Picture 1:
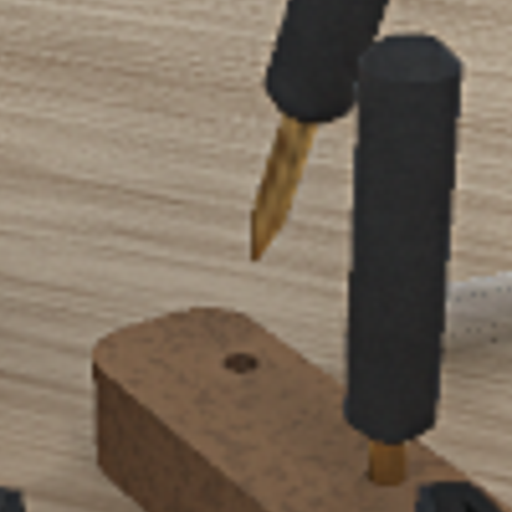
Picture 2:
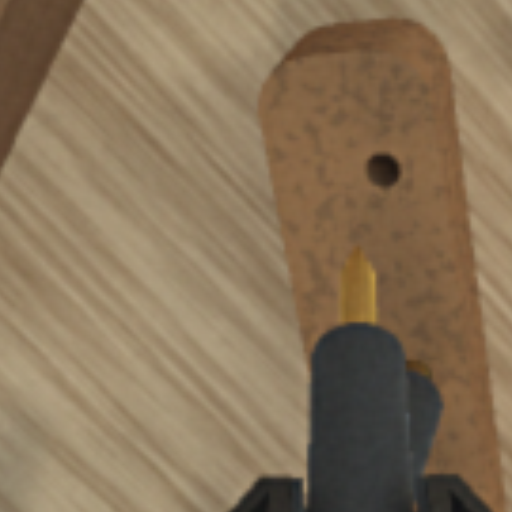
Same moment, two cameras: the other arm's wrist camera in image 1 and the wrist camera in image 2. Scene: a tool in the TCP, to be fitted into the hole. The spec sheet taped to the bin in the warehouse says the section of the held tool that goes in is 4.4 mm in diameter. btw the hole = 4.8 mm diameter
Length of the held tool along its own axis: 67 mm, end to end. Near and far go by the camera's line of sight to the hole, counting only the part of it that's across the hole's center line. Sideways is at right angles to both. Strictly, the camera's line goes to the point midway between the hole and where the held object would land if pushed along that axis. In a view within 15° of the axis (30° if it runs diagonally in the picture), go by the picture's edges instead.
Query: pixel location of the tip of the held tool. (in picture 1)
(254, 261)
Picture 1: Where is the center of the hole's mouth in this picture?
(240, 363)
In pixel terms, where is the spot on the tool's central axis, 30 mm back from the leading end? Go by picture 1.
(325, 39)
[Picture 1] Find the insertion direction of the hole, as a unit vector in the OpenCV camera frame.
[-0.01, 0.85, 0.53]
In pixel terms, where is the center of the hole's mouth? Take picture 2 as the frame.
(383, 170)
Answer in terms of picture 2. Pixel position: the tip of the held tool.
(357, 247)
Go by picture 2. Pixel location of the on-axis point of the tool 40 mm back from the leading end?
(359, 461)
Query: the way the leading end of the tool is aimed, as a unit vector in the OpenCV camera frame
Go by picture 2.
[-0.02, -0.64, 0.77]
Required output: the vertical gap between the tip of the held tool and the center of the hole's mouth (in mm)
16.4 mm
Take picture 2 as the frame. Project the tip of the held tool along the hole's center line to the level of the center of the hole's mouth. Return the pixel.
(381, 199)
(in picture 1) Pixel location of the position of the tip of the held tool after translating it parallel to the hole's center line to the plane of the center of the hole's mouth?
(253, 378)
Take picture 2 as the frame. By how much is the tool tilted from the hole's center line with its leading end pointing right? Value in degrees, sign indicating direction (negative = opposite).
-15
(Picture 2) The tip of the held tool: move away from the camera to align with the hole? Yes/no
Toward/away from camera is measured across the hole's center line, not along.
no
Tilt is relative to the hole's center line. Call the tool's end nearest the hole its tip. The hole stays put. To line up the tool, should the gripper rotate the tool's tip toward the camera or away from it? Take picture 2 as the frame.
Rotate the tip 4° away from the camera.
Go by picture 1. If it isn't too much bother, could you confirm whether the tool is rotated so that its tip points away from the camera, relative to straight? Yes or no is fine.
Yes
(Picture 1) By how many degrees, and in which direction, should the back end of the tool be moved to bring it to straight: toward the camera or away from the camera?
4°, away from the camera
